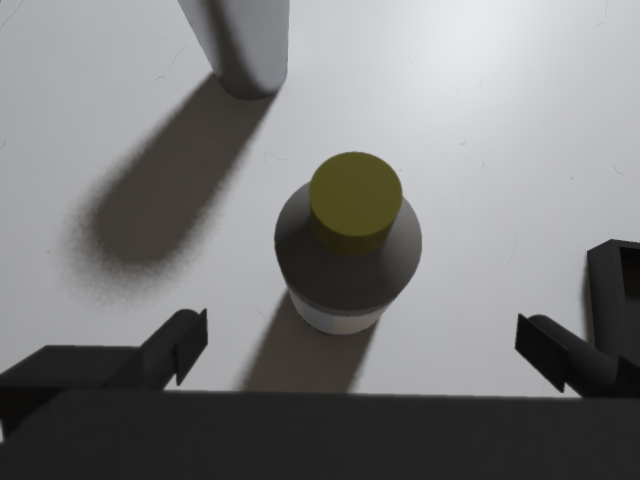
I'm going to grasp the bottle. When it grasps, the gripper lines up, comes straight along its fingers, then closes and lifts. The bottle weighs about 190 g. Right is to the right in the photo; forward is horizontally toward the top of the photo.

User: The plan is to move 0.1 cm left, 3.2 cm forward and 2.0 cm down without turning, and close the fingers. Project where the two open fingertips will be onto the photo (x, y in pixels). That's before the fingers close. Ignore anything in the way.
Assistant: (226, 250) and (475, 253)

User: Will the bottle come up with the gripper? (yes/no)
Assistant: yes
